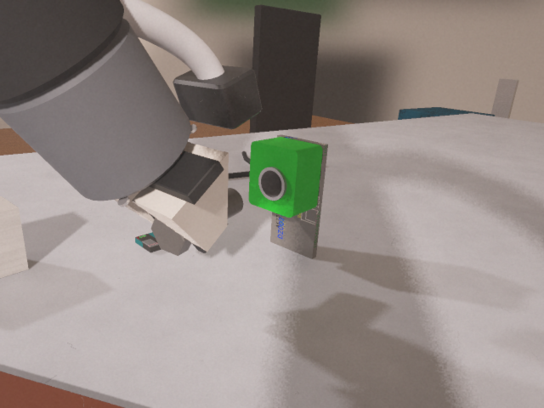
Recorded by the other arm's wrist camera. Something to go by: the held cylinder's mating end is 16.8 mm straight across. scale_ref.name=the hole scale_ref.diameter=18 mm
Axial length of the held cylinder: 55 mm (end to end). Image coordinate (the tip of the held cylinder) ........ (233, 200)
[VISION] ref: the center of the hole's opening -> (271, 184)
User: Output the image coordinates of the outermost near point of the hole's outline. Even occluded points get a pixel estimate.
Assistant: (281, 181)
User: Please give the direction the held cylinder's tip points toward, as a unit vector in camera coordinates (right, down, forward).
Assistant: [0.56, -0.33, 0.76]
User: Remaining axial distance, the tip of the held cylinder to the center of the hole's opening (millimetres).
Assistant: 27.5 mm
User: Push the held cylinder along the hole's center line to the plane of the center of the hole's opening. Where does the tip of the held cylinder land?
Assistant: (262, 191)
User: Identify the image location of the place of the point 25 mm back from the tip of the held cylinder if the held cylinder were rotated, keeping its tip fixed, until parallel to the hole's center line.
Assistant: (202, 209)
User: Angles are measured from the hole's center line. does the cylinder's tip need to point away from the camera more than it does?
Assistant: no
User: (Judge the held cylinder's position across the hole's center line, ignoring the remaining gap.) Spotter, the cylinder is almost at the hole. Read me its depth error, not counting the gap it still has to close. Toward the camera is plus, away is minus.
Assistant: -9.1 mm
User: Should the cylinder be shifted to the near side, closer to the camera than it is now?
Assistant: Yes
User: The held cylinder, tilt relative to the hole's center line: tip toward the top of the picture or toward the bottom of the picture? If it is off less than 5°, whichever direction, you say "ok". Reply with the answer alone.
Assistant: up
